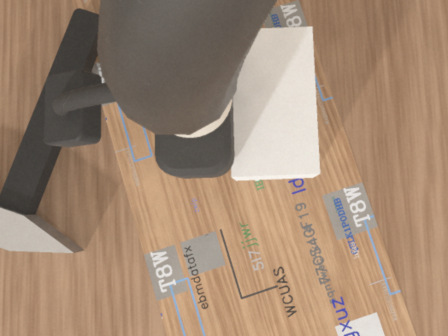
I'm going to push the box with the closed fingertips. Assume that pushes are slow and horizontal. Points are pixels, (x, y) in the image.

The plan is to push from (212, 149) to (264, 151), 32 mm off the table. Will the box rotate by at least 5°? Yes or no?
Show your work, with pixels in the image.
In the image, it goes mostly right.
The center of mass is at (272, 107).
The push's line passes below the center of mass.
Pushing right, below the center of mass, turns it counterclockwise.
Answer: Yes
